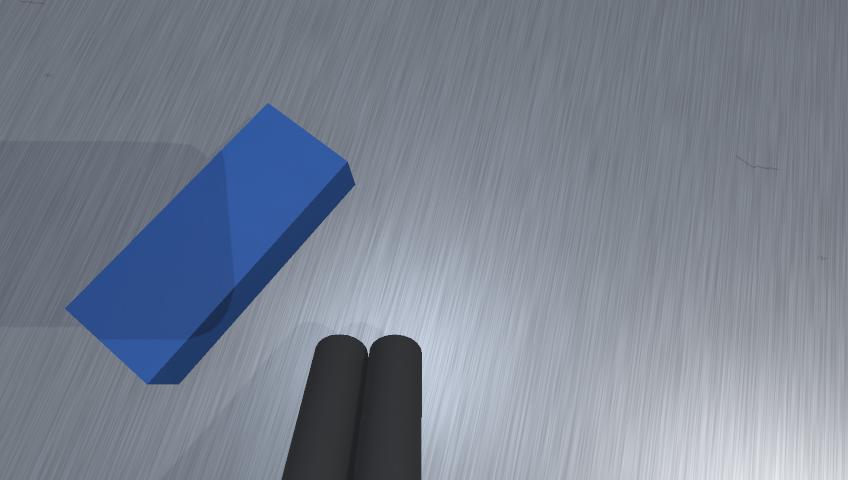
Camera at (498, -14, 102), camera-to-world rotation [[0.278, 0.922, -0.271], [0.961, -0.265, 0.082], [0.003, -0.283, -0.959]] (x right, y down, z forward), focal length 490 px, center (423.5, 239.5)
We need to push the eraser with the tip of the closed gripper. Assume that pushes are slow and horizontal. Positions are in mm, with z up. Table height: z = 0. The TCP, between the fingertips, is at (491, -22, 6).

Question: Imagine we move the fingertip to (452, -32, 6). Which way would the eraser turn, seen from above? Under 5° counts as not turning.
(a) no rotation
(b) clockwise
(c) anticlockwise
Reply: c

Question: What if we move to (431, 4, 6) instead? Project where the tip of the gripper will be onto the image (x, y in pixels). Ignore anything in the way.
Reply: (415, 67)

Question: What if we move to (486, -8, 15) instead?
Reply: (434, 308)
